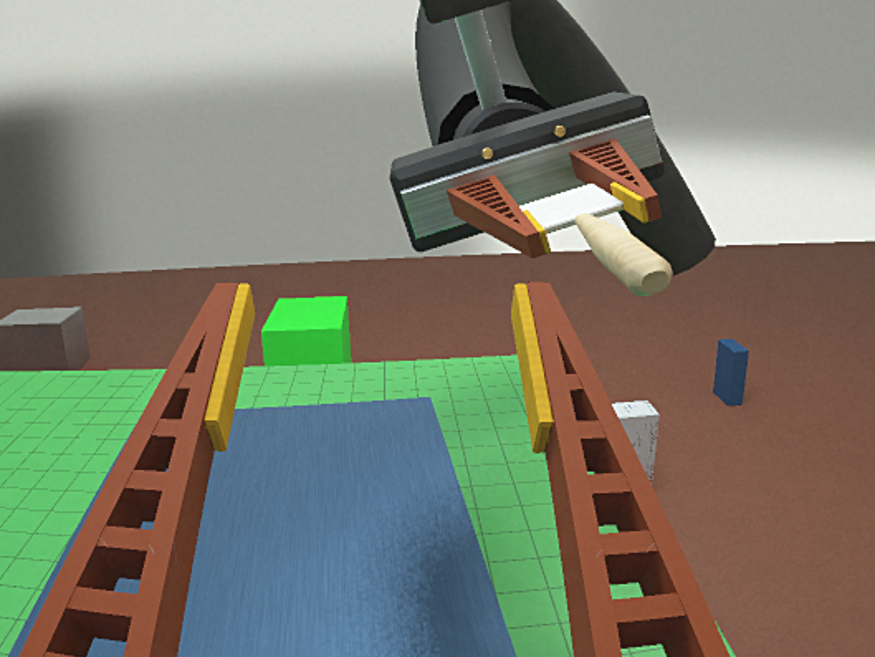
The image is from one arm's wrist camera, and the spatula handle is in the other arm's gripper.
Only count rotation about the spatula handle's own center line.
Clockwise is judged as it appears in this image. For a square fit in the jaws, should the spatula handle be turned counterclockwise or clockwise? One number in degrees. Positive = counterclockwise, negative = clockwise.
0
